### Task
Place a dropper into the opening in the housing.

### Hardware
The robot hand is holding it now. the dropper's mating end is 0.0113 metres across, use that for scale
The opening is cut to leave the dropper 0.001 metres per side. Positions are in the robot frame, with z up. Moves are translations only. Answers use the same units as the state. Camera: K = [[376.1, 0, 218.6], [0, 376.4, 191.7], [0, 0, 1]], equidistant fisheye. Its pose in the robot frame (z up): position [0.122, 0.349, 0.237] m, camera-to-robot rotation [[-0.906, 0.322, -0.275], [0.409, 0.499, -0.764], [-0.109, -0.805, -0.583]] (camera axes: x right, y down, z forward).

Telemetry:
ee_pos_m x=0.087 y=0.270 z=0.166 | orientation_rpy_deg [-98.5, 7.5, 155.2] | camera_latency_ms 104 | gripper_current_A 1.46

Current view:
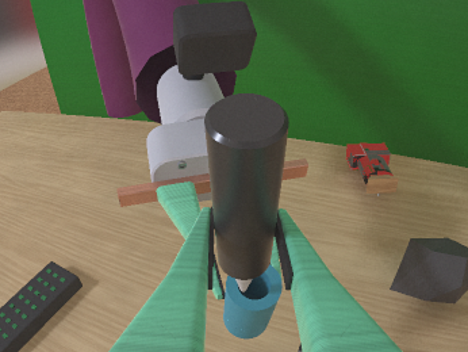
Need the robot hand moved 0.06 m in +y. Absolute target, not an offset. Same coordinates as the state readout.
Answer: x=0.087 y=0.330 z=0.166
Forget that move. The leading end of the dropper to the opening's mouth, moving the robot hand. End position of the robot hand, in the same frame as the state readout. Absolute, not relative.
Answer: x=0.081 y=0.268 z=0.163
